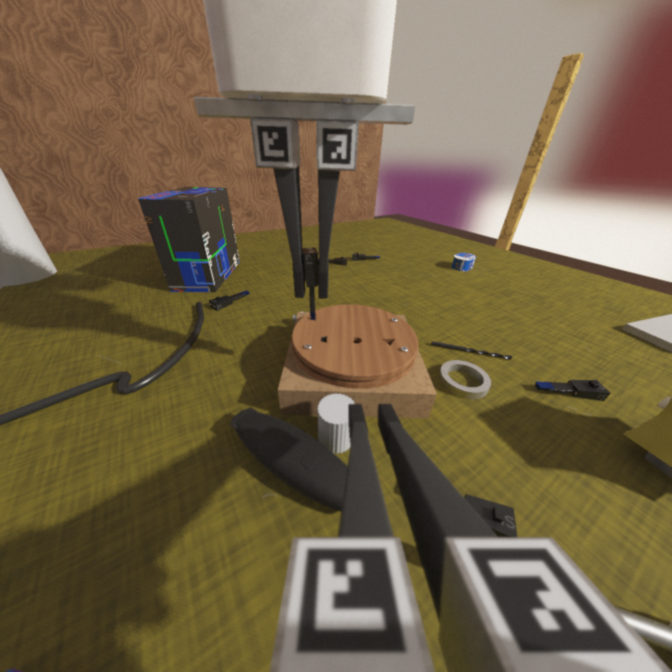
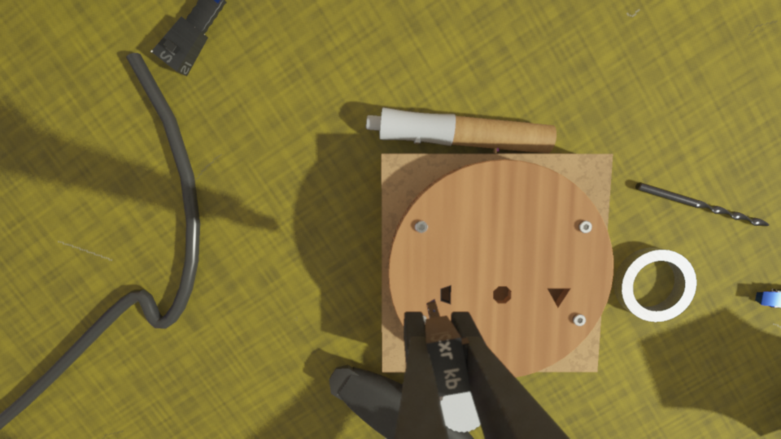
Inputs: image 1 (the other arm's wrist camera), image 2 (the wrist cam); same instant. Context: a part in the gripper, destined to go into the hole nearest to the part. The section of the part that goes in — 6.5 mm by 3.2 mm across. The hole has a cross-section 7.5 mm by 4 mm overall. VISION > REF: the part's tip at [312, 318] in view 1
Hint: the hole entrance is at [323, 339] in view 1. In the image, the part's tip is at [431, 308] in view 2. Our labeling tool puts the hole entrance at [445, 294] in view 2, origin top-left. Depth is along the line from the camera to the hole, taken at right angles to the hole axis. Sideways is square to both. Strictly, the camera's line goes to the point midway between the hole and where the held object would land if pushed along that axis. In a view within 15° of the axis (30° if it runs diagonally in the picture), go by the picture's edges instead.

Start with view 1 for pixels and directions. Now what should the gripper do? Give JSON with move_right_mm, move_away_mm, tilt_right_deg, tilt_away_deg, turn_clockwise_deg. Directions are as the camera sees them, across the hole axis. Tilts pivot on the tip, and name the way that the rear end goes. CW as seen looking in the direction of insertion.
{"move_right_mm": 7.1, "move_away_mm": -1.0, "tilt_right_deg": 1, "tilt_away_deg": -3, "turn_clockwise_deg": 11}
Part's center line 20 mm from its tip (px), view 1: [311, 289]
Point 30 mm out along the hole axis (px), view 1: [324, 299]
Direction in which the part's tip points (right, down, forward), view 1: [-0.01, 0.85, 0.53]
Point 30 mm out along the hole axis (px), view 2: [460, 326]
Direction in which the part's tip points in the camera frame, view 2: [0.02, -0.08, 1.00]
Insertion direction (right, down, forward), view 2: [0.00, -0.12, 0.99]
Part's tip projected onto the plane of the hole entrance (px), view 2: [427, 293]
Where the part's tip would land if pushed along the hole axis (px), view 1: [313, 338]
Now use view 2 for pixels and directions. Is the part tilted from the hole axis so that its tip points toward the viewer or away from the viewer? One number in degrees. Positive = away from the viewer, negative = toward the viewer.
3
